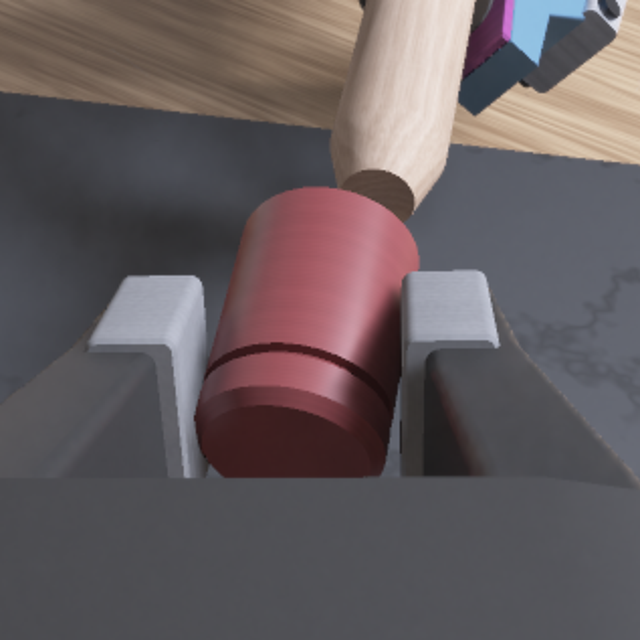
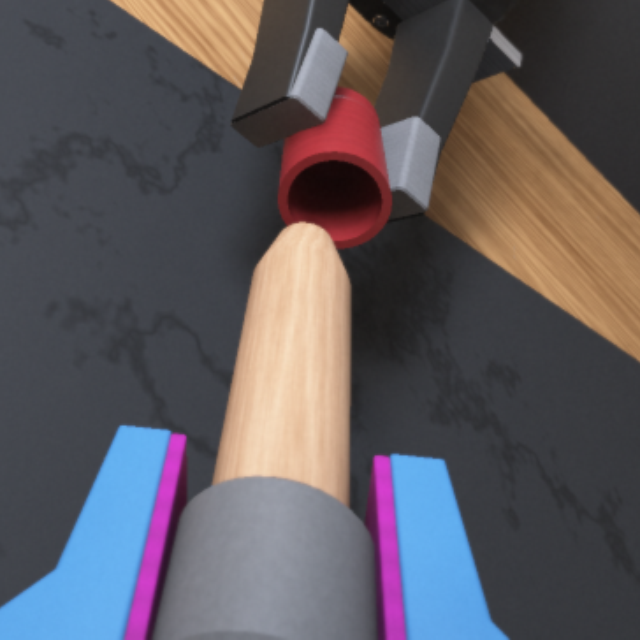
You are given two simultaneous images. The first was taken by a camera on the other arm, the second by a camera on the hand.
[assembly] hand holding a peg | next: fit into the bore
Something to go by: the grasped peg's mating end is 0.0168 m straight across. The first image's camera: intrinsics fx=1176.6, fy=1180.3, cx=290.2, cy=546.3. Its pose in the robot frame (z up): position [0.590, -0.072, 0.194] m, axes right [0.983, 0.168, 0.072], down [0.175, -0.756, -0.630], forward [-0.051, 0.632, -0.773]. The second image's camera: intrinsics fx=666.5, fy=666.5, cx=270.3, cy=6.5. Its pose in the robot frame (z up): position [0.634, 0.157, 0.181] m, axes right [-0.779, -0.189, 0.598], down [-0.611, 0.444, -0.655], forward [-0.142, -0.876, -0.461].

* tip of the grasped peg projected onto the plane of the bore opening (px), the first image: [361, 279]
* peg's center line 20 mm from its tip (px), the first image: [397, 106]
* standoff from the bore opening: 14.5 mm
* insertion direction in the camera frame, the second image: [0.08, -0.32, 0.95]
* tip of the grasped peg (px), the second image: [305, 246]
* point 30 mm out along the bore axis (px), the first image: [364, 98]
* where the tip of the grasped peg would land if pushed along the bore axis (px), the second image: [306, 199]
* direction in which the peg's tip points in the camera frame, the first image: [-0.19, 0.83, -0.52]
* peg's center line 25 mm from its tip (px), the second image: [293, 360]
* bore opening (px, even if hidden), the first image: [329, 255]
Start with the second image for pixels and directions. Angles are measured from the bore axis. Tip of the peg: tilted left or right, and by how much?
Right by 2°
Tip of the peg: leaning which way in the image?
Right
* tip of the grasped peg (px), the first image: [377, 199]
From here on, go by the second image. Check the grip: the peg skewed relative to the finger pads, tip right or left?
right
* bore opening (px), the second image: [334, 201]
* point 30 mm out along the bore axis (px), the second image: [337, 311]
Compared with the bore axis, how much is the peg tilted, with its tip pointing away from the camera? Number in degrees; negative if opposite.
-2
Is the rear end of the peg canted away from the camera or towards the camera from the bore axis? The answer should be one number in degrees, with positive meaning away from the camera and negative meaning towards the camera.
2
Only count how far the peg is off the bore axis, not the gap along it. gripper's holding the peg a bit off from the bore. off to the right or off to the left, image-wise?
to the left
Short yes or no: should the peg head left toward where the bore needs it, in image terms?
No
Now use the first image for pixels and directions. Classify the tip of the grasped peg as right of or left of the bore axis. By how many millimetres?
4.6 mm right
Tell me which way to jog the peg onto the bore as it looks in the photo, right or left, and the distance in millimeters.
Left, 4.6 millimeters
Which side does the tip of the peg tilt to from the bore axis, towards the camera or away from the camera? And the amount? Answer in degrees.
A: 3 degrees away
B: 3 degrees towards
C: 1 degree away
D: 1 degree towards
B
